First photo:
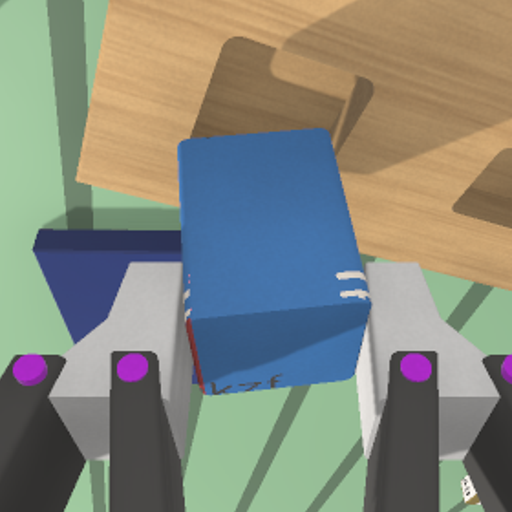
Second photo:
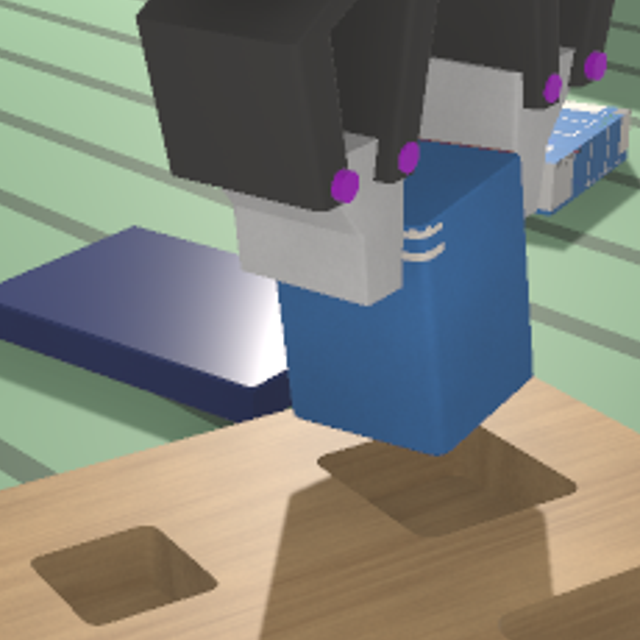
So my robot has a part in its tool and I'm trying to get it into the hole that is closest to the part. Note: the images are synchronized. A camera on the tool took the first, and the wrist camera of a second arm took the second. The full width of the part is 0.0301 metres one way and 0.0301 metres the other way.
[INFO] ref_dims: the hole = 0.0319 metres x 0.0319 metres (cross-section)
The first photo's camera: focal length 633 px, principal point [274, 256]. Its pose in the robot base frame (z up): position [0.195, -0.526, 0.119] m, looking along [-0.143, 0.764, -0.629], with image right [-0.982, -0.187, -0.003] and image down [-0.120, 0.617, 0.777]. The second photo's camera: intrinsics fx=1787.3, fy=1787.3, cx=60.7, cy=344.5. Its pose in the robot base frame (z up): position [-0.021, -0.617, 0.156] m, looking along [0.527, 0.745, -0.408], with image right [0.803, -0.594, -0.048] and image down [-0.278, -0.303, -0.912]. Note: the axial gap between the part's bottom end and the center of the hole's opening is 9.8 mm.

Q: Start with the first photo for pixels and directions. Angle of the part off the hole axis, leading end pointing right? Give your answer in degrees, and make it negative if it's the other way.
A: -7
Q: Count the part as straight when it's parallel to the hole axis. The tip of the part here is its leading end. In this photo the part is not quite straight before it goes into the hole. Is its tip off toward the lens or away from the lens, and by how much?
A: Toward the lens, 3°
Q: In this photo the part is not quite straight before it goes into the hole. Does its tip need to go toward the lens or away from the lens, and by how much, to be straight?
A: Away from the lens, 3°
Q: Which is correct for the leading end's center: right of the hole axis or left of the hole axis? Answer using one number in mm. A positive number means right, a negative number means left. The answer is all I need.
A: -4.4
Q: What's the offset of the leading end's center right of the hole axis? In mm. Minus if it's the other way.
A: -4.4
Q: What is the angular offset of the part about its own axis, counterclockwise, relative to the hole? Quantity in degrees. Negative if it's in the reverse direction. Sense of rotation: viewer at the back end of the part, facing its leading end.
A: 21
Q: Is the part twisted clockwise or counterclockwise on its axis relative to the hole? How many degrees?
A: Counterclockwise, 21°
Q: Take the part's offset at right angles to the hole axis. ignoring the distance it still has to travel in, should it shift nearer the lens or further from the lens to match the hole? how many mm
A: nearer the lens, 9.4 mm
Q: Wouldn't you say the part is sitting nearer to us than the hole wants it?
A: No
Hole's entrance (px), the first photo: [277, 119]
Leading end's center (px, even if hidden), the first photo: [255, 184]
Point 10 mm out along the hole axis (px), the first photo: [277, 151]
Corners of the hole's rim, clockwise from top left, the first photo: [227, 31], [380, 83], [316, 189], [184, 152]
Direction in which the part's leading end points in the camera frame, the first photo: [-0.12, -0.80, 0.58]
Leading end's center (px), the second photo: [413, 395]
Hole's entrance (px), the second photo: [444, 473]
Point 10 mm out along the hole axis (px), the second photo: [447, 419]
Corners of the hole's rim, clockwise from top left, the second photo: [309, 459], [461, 414], [586, 489], [425, 541]
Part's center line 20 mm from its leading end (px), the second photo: [403, 289]
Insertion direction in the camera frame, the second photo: [0.05, 0.91, 0.41]
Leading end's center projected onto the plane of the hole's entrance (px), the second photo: [411, 447]
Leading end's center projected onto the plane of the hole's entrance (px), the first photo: [256, 153]
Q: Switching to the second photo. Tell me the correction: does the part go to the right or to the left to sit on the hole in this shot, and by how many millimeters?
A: To the right, 5.6 millimeters
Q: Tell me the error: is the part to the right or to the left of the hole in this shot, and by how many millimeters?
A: To the left, 5.6 millimeters
